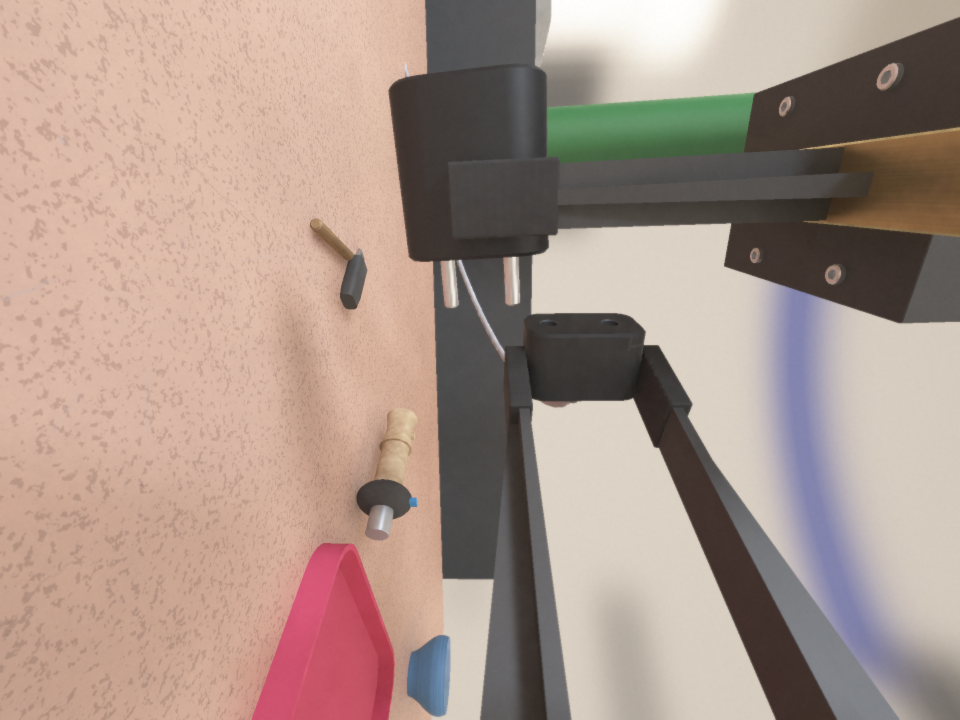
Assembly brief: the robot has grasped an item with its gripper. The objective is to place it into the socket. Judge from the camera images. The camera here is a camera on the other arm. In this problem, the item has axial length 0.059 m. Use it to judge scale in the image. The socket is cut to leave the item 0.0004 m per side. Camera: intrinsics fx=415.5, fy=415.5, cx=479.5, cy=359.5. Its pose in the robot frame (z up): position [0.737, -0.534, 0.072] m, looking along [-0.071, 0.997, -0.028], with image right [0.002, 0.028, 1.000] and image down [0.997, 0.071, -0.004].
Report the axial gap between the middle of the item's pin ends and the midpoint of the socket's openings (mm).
5.1 mm
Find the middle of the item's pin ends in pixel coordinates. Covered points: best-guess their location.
(482, 305)
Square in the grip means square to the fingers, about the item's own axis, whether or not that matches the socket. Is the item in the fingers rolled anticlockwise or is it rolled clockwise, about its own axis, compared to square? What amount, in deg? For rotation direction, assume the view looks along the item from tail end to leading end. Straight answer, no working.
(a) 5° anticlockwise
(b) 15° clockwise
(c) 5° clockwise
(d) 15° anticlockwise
c
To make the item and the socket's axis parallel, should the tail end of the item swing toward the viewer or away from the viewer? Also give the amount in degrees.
Toward, 4°
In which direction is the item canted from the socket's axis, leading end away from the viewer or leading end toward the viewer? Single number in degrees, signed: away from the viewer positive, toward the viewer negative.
-4
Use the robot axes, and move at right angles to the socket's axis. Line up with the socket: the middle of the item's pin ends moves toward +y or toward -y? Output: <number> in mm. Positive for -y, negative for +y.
1.2
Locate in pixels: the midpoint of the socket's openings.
(579, 322)
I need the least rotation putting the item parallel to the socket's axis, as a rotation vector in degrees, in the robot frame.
[-2, 3, 4]
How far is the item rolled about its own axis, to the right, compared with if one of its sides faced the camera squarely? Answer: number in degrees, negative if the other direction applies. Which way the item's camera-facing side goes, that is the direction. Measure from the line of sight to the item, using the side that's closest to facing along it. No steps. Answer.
-8
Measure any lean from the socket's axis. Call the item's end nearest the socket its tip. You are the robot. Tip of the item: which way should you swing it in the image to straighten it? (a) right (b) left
b
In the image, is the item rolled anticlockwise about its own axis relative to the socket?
No
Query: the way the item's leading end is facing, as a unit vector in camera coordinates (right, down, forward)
[0.07, 0.94, 0.34]
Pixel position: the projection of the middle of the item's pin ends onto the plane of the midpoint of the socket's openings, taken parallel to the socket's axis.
(482, 321)
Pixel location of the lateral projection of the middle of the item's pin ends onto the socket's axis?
(581, 306)
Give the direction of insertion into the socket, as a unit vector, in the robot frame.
[0.88, 0.47, -0.01]
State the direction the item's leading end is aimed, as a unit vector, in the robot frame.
[0.91, 0.41, 0.06]
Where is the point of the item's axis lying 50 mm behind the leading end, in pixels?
(469, 121)
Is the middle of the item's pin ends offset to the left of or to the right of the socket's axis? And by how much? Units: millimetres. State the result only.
Left, 30.1 mm
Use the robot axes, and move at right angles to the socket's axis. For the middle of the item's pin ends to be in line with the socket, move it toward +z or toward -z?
+z
